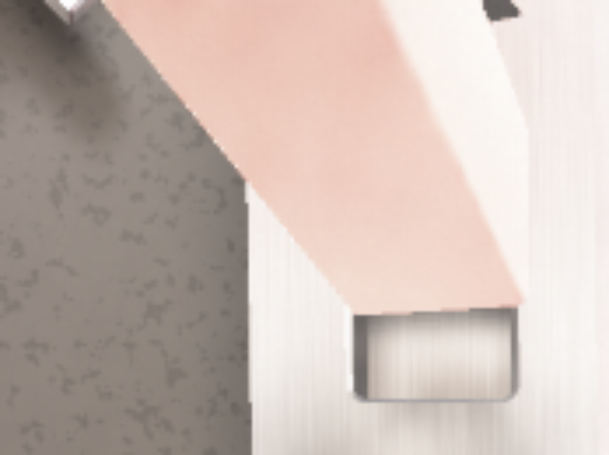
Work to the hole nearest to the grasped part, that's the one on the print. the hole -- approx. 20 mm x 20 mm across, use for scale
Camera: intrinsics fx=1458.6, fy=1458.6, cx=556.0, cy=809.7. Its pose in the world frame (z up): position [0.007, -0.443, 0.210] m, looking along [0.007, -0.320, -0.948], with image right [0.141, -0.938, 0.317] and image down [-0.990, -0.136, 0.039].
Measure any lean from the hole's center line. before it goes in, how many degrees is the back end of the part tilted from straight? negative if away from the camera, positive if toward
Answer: -6°
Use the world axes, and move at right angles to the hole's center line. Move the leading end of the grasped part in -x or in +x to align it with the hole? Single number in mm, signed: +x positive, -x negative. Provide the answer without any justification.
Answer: -1.5
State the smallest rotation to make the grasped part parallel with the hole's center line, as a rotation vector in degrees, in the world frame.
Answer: [12, -3, 1]
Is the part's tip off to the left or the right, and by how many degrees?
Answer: The right, 11°
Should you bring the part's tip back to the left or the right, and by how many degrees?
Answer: The left, 11°
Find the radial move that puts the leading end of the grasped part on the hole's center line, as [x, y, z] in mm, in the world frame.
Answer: [-1.5, 1.8, -0.6]
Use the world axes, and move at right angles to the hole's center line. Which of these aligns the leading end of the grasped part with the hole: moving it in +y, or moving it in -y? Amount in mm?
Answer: +y, 1.8 mm
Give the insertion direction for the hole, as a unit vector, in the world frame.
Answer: [0.04, -0.28, -0.96]
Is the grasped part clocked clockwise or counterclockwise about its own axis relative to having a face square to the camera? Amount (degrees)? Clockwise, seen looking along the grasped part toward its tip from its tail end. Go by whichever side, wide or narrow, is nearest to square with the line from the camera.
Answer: clockwise, 29 deg
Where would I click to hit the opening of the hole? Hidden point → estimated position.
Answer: (432, 315)
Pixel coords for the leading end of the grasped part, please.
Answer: (439, 222)
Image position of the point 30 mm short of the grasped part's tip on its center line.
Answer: (354, 68)
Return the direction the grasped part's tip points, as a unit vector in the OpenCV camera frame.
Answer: [0.16, 0.03, 0.99]
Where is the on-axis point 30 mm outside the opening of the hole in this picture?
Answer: (418, 230)
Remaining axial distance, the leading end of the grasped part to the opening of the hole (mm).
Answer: 28.8 mm
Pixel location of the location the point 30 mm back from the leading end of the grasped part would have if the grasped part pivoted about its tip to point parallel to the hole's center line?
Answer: (424, 94)
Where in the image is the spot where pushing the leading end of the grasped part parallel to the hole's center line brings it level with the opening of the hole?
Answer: (449, 305)
